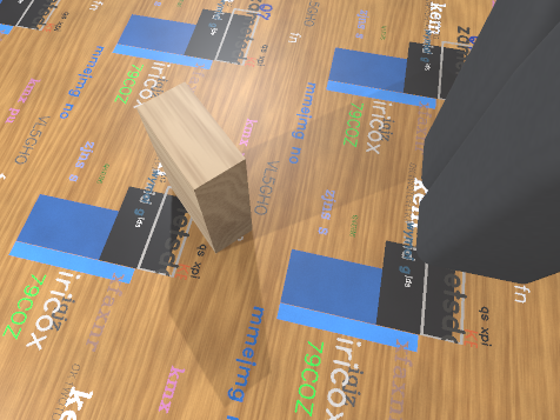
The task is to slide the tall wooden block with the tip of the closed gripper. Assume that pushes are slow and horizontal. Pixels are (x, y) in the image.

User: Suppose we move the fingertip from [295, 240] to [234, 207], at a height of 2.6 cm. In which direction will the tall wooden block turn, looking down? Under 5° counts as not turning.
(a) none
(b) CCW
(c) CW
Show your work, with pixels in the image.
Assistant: In the image, it goes mostly left.
The center of mass is at [201, 176]. Projected to the push's height, it's at [205, 190].
The push's line passes through the center of mass.
Pushing left, through the center of mass, slides it with almost no turn.
Answer: a
